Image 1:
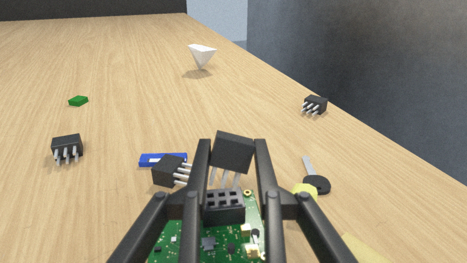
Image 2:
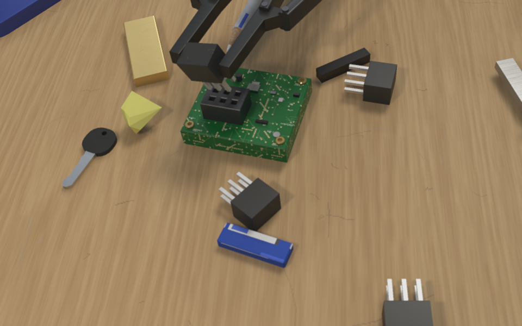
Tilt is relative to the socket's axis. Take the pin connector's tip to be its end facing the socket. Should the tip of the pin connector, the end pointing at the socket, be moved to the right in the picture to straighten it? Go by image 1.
Yes

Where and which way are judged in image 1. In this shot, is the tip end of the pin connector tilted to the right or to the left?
It's tilted to the left.

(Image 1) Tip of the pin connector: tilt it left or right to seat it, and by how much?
Right by 16°

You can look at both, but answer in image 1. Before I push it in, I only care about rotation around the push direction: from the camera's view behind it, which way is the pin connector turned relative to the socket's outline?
Clockwise

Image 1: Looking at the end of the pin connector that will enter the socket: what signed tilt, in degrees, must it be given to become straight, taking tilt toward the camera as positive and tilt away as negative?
-15°
